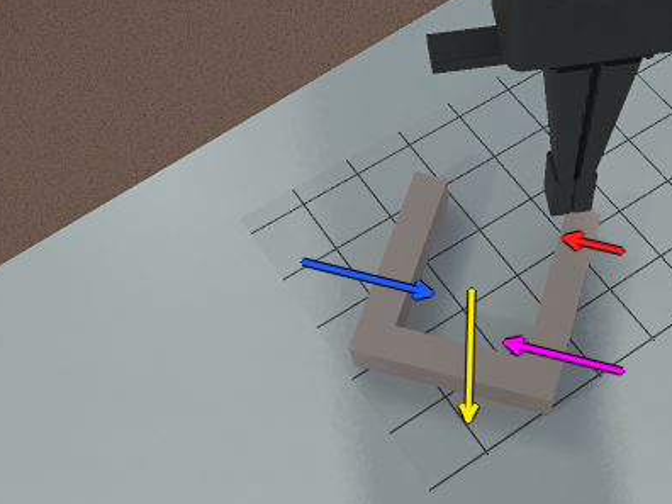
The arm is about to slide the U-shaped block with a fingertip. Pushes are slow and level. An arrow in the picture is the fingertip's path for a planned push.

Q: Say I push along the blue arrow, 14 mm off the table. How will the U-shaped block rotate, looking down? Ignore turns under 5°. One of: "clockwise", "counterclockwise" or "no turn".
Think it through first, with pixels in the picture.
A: The push goes from (304, 262) to (429, 293).
In the picture, it goes mostly right.
The center of mass is at (474, 306).
The push's line passes through the center of mass.
Pushing right, through the center of mass, slides it with almost no turn.
Answer: no turn
